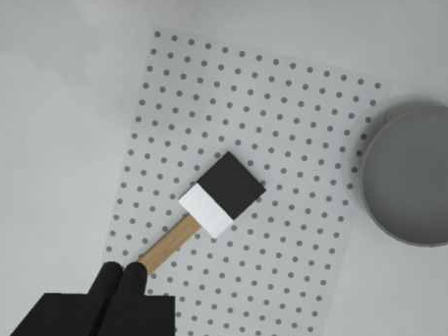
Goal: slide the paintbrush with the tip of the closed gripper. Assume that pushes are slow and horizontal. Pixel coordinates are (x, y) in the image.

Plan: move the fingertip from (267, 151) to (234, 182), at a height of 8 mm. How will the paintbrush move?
It slides along with almost no turn.
